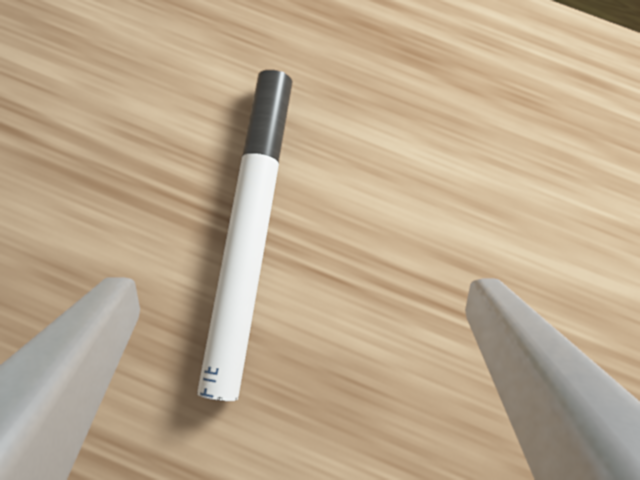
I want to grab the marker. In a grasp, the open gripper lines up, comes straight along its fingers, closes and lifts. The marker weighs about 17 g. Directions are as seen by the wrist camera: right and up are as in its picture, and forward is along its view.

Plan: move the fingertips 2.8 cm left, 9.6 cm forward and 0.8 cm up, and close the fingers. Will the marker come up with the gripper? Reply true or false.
true

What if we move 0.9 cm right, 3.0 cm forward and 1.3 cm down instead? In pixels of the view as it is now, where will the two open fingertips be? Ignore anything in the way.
(208, 329) and (465, 329)

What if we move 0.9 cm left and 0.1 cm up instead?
(98, 293) and (428, 294)
